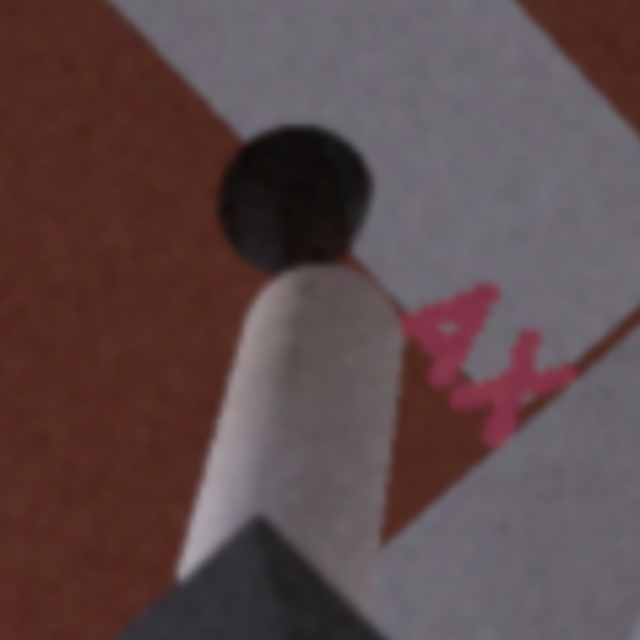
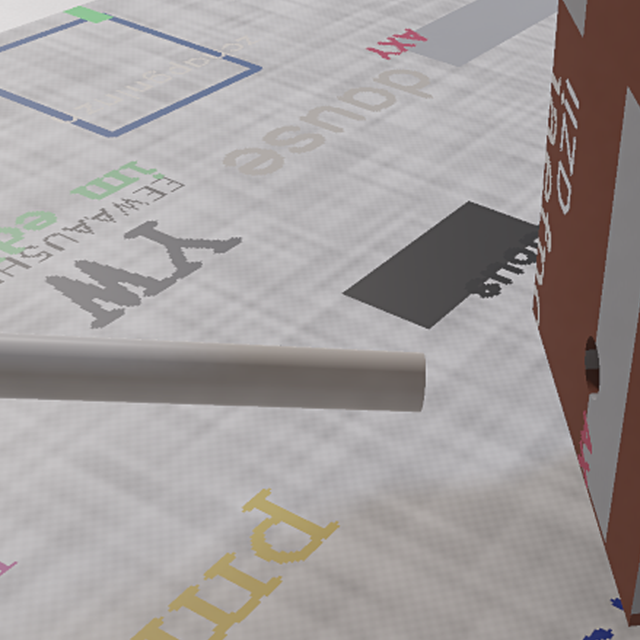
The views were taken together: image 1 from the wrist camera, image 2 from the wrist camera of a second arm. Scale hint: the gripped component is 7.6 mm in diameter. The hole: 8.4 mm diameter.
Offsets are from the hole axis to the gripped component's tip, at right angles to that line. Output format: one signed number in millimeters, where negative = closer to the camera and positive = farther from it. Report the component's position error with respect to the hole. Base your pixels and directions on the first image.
1
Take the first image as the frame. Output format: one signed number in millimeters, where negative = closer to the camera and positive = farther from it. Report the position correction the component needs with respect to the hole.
-1
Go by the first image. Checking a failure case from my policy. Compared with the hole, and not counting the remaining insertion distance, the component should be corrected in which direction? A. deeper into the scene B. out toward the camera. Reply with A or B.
B
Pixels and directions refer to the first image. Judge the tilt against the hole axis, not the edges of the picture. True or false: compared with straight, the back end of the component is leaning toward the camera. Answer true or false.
true
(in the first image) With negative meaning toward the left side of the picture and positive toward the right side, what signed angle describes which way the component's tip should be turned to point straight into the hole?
-5°
